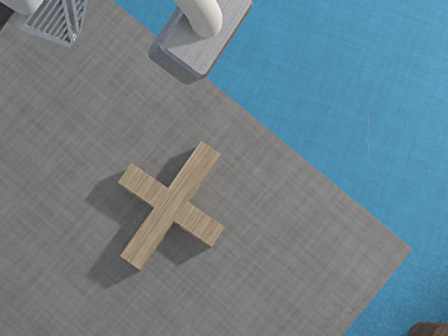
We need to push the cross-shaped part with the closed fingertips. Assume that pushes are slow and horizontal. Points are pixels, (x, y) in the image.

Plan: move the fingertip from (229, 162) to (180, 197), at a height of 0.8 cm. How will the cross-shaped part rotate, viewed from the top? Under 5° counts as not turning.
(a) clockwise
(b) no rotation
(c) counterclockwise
c
